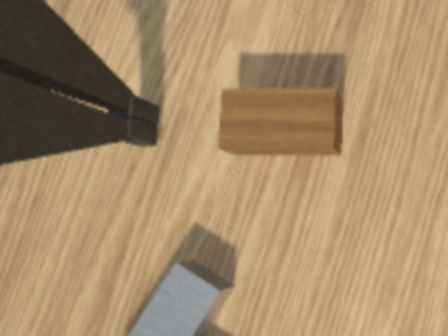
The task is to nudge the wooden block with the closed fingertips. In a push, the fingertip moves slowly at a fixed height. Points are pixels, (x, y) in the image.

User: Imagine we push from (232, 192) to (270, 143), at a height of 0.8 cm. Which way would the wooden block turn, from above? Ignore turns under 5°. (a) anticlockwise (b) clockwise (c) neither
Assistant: b
